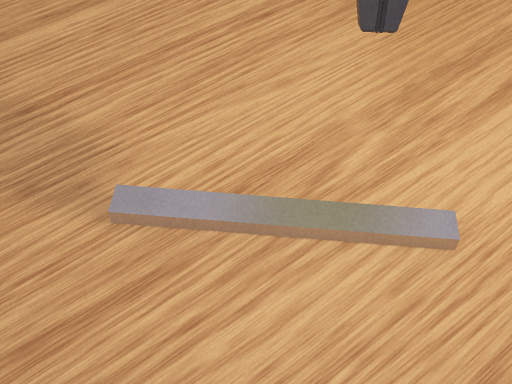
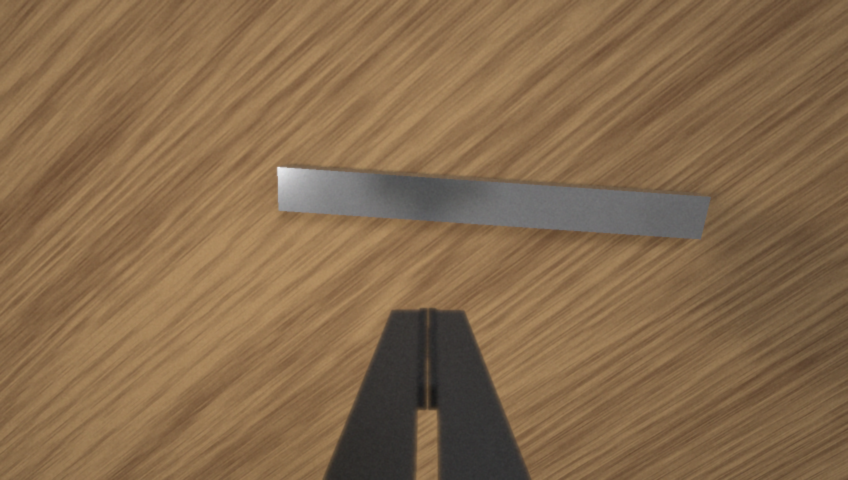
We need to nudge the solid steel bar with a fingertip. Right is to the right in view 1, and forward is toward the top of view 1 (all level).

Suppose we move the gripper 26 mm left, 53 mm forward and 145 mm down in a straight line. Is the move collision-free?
Yes.
